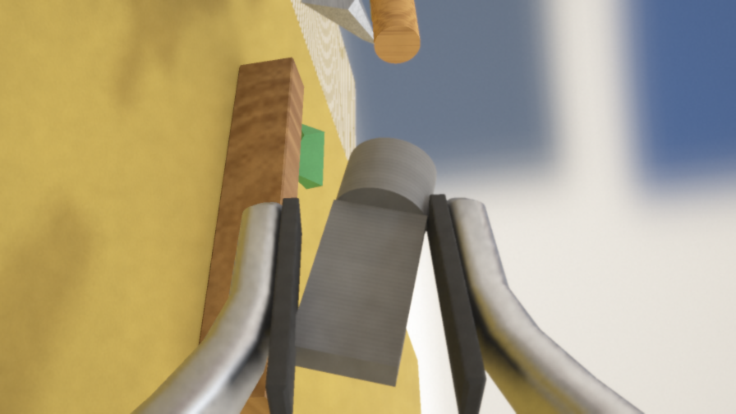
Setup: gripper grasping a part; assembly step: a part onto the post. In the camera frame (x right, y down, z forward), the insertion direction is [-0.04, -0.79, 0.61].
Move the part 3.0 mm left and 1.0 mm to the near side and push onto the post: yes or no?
No. That move goes the wrong way. Tilt the part's back end 14° right and 3° to the far side, pivoting on its leading end. Shift the part 3.0 mm right and 1.0 mm to the near side. Then push it straight on.
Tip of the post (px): x=397, y=45
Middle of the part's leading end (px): x=392, y=169
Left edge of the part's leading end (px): x=349, y=165
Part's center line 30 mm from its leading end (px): x=349, y=335
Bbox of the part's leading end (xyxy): [349, 136, 437, 198]
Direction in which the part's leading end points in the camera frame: [0.21, -0.76, 0.62]
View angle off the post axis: 38°
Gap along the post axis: 29.6 mm
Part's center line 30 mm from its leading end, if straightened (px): x=408, y=342
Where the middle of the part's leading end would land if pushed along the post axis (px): x=381, y=51
